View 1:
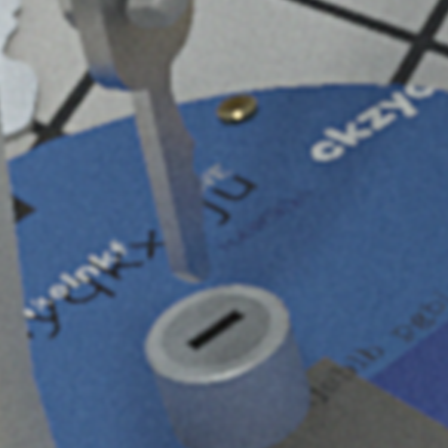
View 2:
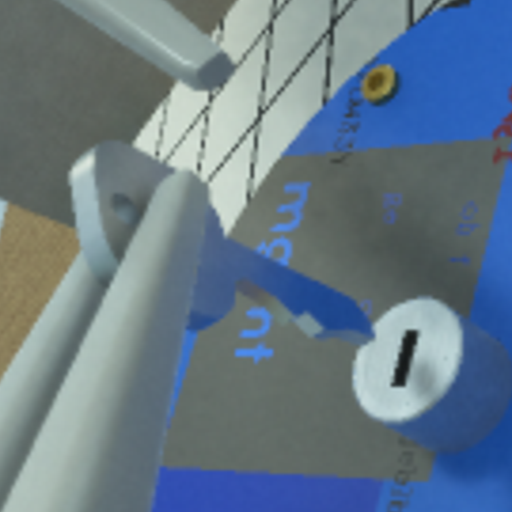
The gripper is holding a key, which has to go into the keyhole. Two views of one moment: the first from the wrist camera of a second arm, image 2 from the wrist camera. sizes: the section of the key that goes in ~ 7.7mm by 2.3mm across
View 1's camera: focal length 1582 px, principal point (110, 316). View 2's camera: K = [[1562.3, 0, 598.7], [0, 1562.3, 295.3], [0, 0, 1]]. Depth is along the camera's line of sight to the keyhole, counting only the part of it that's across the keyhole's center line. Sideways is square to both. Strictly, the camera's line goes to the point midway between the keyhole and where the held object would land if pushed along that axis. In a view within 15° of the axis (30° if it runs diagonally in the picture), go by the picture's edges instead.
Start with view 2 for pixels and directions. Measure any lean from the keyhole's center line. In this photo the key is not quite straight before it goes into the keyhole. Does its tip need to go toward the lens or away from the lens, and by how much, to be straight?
Toward the lens, 2.6°
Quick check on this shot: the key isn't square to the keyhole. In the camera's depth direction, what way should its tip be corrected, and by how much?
Toward the camera, 2.6°
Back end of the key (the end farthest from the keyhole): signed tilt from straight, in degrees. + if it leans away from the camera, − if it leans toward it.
-2.6°
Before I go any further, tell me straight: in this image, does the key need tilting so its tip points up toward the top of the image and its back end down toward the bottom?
No
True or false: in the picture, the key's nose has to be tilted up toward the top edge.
False
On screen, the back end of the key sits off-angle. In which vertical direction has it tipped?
Down
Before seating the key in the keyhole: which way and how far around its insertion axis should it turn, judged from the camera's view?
clockwise 28.5°
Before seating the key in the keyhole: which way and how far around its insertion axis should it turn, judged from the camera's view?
clockwise 28.5°
